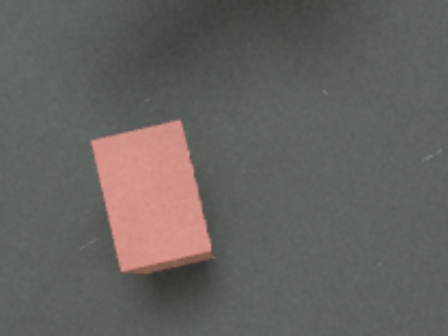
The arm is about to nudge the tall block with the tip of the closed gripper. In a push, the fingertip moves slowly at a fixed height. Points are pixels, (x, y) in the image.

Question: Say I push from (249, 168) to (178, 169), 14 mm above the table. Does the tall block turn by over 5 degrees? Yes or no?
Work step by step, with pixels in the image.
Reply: In the image, it goes mostly left.
The center of mass is at (160, 206). Projected to the push's height, it's at (166, 213).
The push's line passes above the center of mass.
Pushing left, above the center of mass, turns it counterclockwise.
Answer: Yes
